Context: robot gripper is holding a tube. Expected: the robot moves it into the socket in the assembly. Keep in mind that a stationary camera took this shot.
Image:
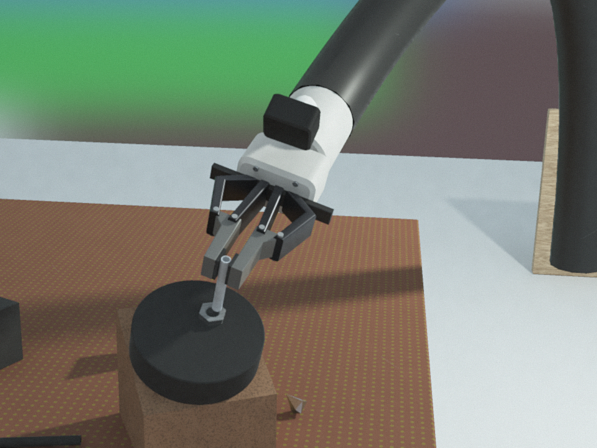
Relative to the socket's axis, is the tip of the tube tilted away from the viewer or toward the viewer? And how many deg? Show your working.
If it were straight, the tube would be seen about 42° from end-on
It's seen about 42° from end-on
Its back end leans 42 - 42 = 0°
Answer: 0 degrees
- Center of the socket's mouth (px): (212, 311)
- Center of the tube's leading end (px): (216, 307)
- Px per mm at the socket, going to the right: 1.3
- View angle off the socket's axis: 42 degrees
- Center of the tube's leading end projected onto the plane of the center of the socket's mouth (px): (216, 309)
